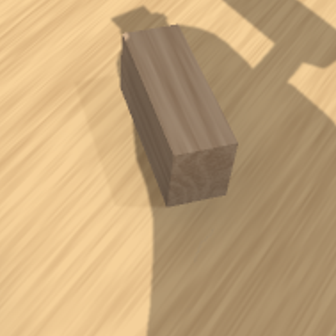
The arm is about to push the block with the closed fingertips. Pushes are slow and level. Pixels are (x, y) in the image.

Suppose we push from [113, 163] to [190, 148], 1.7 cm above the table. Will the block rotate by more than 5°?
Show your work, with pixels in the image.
In the image, it goes mostly right.
The center of mass is at [172, 111].
The push's line passes below the center of mass.
Pushing right, below the center of mass, turns it counterclockwise.
Answer: Yes.
